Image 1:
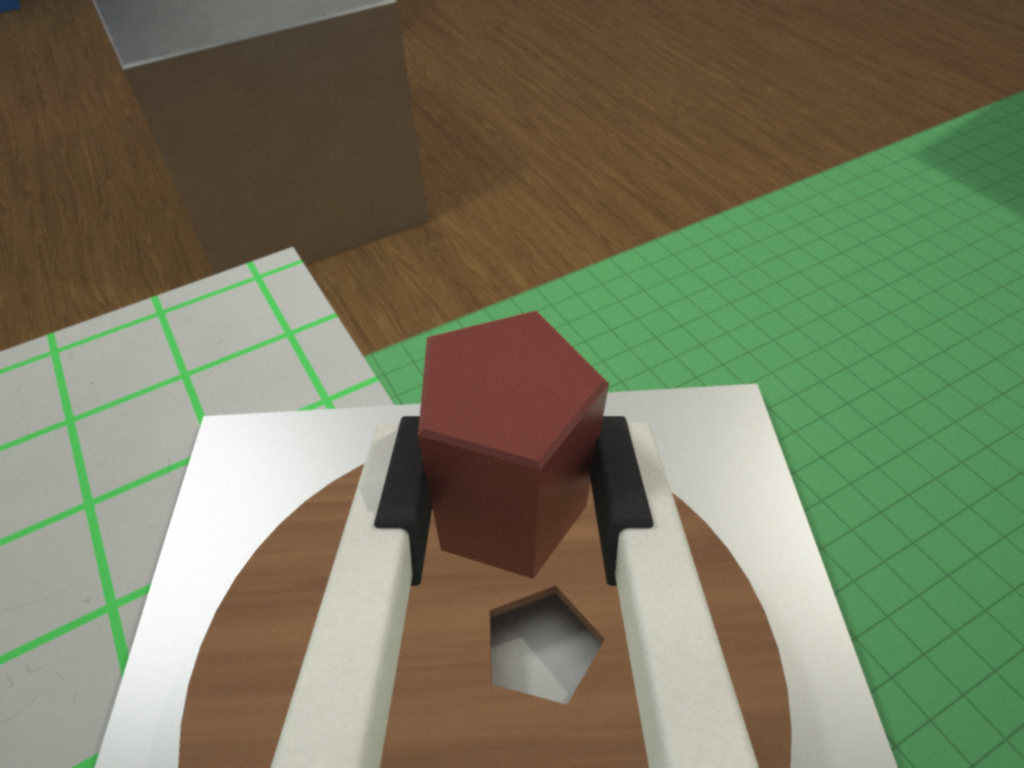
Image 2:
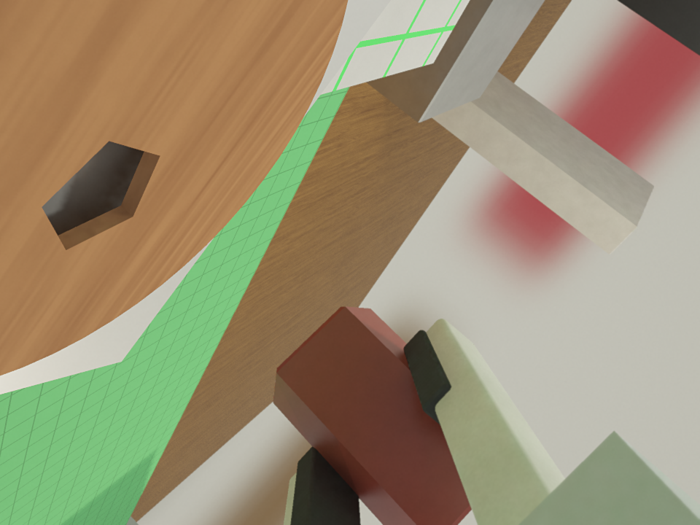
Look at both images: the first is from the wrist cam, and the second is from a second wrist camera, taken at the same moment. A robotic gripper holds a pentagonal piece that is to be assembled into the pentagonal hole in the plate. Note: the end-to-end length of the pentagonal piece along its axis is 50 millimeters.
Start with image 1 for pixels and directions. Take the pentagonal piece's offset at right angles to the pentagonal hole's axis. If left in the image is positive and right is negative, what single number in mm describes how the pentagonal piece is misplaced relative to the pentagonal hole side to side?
+7.1 mm

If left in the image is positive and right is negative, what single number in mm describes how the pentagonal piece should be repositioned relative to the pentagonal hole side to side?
-7.1 mm

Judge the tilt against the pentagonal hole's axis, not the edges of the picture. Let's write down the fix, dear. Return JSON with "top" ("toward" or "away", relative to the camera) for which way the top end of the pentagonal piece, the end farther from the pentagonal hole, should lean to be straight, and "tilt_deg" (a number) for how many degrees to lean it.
{"top": "away", "tilt_deg": 6}

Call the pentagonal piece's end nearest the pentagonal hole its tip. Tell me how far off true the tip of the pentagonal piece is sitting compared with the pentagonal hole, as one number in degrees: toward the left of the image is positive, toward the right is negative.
2°

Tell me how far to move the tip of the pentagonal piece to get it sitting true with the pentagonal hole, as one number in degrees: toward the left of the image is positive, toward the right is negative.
-2°

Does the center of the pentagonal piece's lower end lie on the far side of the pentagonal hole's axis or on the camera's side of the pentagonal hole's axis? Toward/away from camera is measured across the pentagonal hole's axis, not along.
Far side

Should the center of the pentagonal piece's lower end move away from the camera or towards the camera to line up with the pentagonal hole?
Towards

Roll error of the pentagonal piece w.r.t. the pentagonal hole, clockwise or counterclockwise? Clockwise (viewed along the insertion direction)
Clockwise

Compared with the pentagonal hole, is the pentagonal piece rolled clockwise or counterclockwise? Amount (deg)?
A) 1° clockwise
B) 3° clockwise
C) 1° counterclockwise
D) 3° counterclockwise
B
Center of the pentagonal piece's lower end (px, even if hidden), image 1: (507, 508)
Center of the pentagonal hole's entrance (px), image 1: (541, 642)
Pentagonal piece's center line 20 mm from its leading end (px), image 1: (507, 465)
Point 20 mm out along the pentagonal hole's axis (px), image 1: (541, 614)
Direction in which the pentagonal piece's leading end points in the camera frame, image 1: [0.00, 0.59, 0.81]
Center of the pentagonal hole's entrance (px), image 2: (104, 195)
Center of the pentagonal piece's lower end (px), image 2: (317, 348)
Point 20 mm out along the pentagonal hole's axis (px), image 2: (155, 242)
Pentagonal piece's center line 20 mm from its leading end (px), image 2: (373, 406)
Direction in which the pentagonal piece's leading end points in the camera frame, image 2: [-0.69, -0.66, 0.28]
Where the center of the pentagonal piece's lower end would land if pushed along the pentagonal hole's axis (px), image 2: (127, 176)
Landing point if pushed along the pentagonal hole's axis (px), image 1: (517, 631)

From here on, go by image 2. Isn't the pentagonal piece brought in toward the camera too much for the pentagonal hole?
No

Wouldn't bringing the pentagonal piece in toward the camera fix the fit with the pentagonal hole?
Yes
